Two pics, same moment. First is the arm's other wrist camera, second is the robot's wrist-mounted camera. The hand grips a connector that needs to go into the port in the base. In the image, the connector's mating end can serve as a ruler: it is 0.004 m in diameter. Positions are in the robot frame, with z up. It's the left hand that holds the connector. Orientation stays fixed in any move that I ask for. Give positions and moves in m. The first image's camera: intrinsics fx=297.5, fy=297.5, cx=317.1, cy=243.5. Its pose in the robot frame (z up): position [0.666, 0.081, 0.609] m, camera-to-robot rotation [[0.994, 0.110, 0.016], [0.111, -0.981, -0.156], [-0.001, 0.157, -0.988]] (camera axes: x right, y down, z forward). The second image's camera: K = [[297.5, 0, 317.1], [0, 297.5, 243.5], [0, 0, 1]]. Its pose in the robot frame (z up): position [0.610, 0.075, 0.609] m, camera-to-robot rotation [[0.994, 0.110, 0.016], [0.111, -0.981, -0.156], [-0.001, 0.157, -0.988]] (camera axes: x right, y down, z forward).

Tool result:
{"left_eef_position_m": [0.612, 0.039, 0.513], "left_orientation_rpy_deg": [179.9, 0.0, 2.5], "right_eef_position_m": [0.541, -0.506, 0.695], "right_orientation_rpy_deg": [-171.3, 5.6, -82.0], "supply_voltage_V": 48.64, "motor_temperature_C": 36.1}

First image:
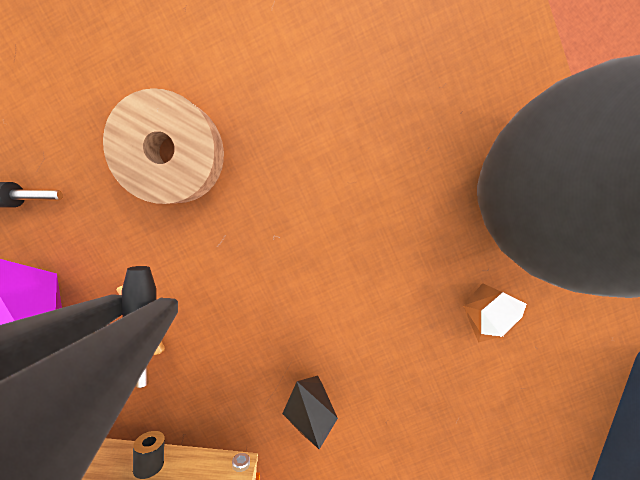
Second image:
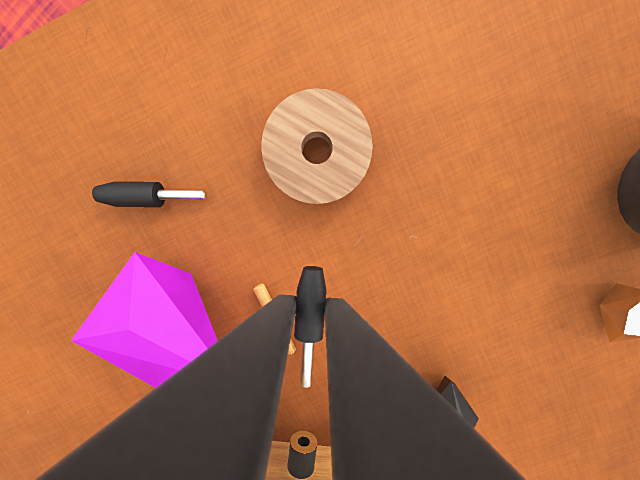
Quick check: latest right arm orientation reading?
[-171.3, 5.6, -82.0]
